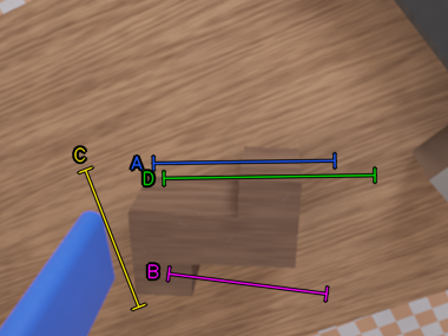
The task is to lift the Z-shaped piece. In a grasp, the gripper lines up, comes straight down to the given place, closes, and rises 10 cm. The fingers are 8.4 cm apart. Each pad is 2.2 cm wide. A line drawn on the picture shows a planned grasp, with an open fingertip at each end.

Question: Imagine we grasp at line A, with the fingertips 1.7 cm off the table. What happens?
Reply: It's held firmly, and lifts cleanly.
